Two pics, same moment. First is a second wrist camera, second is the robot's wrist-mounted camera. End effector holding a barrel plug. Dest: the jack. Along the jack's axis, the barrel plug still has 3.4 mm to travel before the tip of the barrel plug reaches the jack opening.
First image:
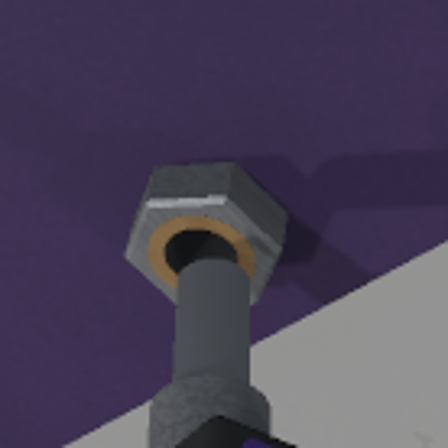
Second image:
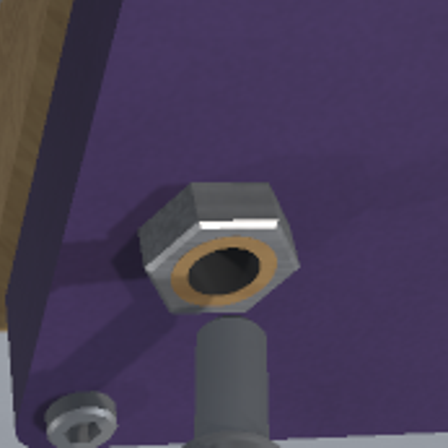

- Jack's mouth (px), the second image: (224, 271)
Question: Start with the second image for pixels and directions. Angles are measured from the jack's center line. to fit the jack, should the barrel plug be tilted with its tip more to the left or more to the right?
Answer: left
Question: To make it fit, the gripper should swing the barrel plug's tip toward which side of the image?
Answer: Left
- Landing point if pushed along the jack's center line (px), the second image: (223, 292)
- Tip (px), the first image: (214, 272)
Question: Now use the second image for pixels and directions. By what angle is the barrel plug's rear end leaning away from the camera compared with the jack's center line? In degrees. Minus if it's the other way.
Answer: -3
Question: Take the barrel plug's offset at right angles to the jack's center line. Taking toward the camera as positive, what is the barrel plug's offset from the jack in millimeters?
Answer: -2.7 mm
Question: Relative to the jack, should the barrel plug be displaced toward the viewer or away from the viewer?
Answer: Toward the viewer
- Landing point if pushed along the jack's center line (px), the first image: (221, 238)
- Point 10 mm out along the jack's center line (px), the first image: (178, 364)
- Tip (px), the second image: (231, 330)
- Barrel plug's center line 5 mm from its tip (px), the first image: (212, 333)
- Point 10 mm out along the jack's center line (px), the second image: (248, 388)
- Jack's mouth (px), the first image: (201, 256)
